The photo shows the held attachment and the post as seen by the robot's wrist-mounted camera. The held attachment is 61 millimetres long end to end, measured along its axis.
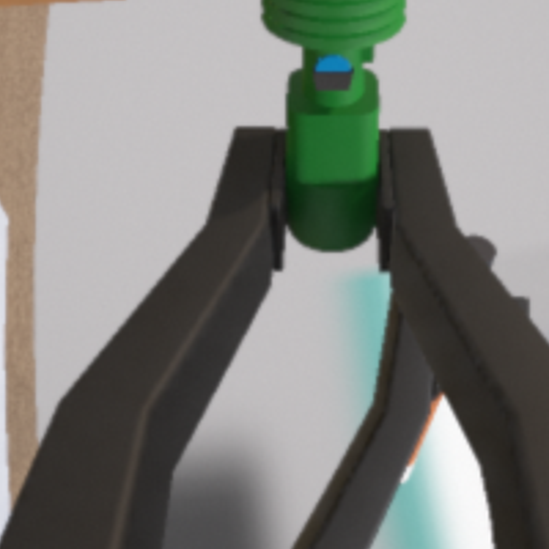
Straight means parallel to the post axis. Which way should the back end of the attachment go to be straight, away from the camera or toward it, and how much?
Away from the camera, 4 degrees.
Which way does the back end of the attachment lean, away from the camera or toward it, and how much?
Toward the camera, 4 degrees.
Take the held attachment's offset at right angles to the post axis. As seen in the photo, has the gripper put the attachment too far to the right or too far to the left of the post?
It has put it too far to the left.
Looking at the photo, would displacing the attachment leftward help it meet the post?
No
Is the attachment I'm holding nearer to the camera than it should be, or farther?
It's nearer than it should be.
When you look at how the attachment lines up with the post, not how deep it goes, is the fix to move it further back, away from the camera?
Yes
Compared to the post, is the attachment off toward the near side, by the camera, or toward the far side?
Toward the near side, 11.4 mm.
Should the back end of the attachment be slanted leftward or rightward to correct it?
It should be slanted rightward.
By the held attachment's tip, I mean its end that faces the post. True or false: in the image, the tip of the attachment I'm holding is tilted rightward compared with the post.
True
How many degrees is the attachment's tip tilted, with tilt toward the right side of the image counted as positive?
7°
